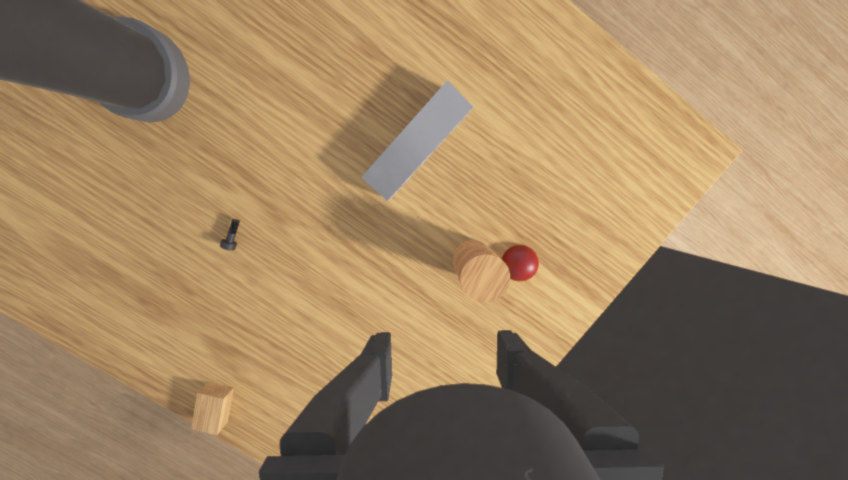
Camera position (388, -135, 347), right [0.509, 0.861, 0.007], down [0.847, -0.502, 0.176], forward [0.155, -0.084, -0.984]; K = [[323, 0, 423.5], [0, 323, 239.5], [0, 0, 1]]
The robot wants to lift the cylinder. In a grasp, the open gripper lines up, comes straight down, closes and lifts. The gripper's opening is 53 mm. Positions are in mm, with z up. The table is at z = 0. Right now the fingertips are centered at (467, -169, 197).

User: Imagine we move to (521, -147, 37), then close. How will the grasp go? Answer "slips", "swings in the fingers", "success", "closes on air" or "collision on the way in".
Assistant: closes on air

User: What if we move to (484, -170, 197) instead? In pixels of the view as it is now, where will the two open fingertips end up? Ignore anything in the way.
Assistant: (407, 381) and (510, 379)

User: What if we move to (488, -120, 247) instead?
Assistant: (528, 411) and (679, 409)

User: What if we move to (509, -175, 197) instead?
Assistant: (424, 422) and (524, 420)

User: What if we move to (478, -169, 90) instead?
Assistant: (410, 297) and (473, 296)
